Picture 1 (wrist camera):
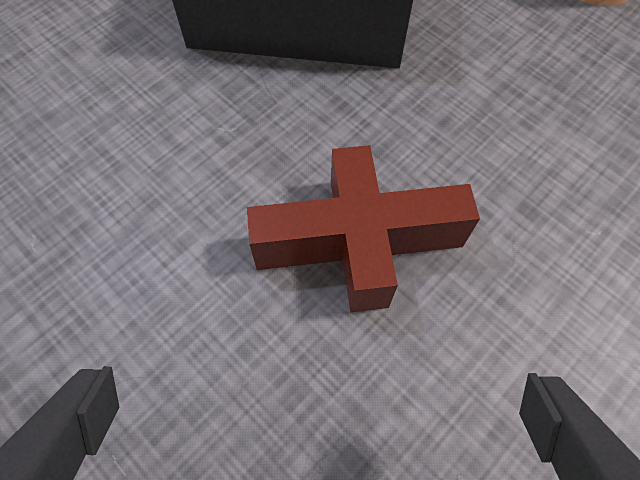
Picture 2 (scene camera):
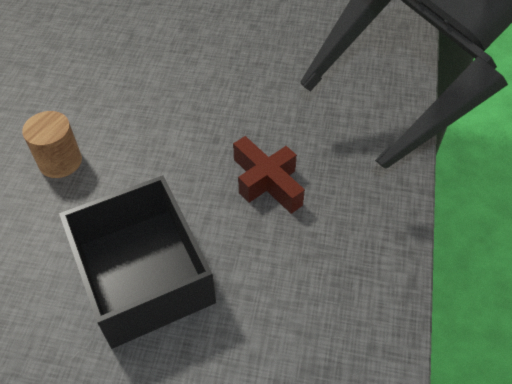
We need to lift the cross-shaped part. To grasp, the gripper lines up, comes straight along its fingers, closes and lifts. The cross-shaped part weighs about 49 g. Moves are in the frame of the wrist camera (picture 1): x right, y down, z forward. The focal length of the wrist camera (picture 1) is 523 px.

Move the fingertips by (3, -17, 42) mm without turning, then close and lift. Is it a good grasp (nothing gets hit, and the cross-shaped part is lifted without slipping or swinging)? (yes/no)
no
